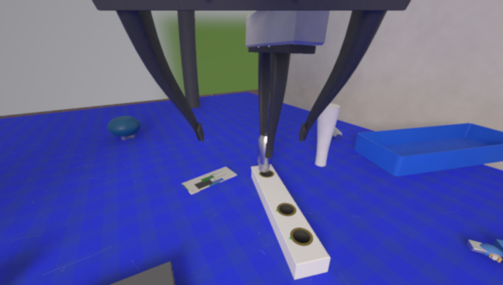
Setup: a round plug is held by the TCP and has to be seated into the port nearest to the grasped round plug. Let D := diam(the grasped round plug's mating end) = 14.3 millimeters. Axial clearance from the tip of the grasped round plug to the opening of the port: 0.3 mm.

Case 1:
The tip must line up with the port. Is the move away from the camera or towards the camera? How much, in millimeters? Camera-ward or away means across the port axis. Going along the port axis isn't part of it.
Can't tell exactly from this view: probably between 10.0 mm towards and 1.0 mm away. A closer look or another angle would help.
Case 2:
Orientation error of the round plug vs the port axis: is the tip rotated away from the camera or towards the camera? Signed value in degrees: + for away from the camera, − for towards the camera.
-1
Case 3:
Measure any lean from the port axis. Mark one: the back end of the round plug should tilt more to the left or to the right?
left
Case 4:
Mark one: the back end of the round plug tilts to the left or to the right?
right
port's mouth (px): (266, 173)
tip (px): (263, 170)
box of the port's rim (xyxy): [261, 170, 272, 176]
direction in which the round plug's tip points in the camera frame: [-0.04, 0.92, 0.39]
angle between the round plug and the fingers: 0 degrees
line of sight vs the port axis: 58 degrees
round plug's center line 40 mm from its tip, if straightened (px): (264, 142)
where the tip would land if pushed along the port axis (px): (263, 170)
